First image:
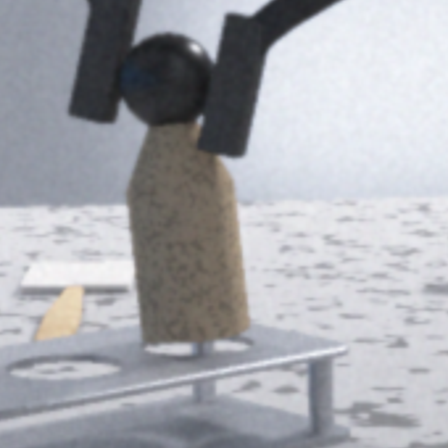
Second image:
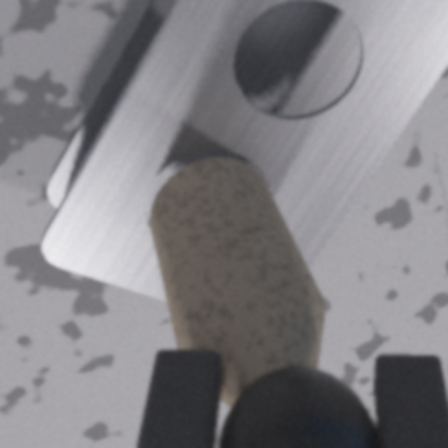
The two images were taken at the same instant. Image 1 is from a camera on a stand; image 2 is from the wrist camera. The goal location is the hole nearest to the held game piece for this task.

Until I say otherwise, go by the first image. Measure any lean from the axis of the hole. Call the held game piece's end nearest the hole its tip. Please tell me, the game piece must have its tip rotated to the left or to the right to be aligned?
To the left.
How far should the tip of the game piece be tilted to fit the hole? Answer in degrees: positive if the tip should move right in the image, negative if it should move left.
-5°
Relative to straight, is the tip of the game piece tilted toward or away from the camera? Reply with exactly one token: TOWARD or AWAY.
TOWARD
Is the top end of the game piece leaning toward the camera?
No
